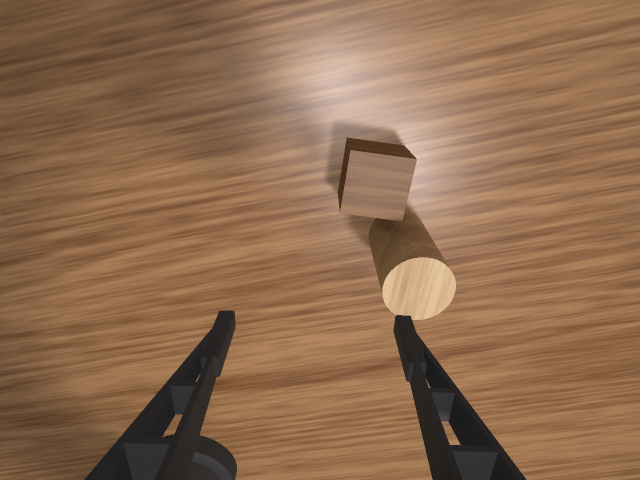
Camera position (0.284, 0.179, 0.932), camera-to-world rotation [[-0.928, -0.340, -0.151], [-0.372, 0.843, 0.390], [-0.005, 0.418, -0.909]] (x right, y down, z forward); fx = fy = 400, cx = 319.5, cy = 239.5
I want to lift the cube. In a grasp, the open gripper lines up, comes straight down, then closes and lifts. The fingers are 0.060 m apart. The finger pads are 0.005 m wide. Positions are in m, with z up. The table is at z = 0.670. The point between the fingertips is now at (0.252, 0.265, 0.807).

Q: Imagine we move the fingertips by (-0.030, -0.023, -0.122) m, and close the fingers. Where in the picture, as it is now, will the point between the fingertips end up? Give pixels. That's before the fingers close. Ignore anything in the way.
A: (373, 194)

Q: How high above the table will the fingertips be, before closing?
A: 0.015 m

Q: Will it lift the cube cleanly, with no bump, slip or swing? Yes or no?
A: Yes

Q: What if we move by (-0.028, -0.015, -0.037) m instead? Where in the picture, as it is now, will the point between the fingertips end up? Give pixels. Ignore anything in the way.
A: (384, 265)

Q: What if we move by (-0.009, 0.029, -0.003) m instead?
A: (308, 376)

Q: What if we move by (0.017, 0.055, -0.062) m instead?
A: (253, 319)

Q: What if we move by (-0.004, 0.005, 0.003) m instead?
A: (320, 339)
